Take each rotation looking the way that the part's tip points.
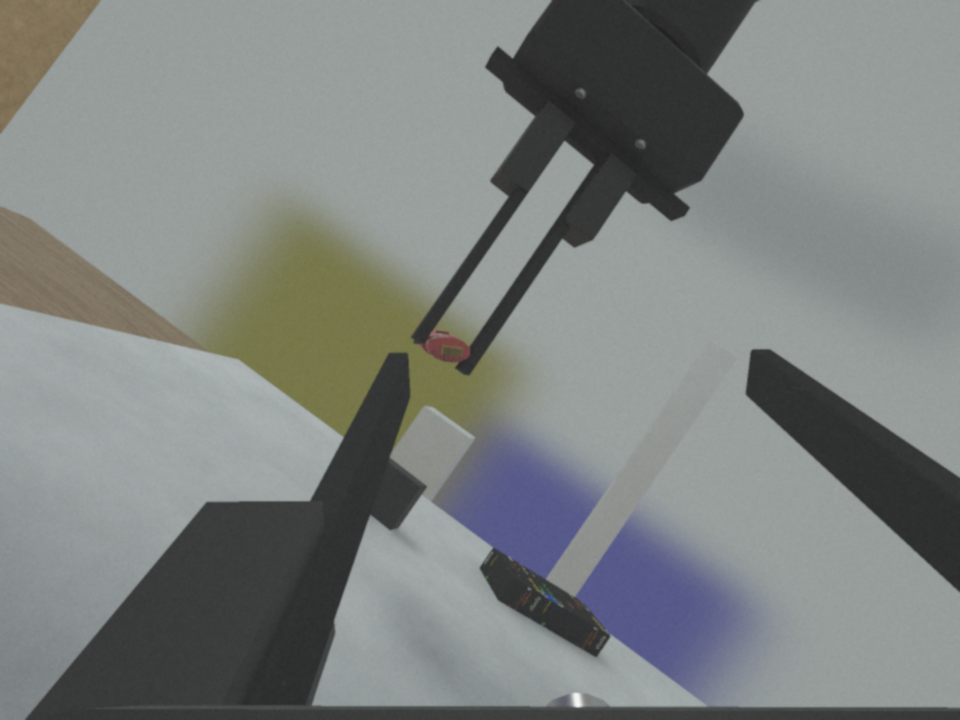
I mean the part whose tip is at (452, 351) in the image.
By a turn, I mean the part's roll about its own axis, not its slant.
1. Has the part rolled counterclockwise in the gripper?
No
